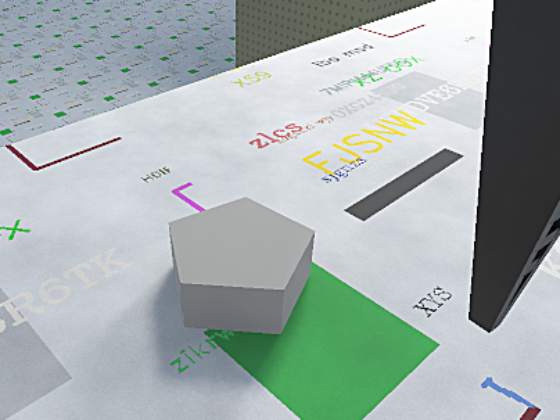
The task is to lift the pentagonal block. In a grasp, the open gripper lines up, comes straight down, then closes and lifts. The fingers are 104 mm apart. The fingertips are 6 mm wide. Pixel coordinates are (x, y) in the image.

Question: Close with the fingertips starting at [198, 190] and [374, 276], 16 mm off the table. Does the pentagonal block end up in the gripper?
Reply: Yes
